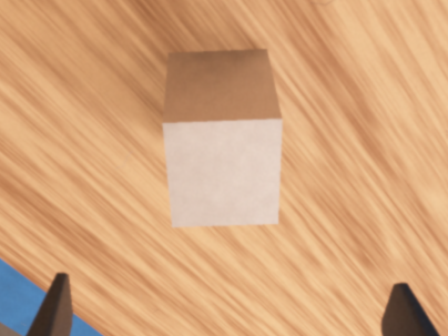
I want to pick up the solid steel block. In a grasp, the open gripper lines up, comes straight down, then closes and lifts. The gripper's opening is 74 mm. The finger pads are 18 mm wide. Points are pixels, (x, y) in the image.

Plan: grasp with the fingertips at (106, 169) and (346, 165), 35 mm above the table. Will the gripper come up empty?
No
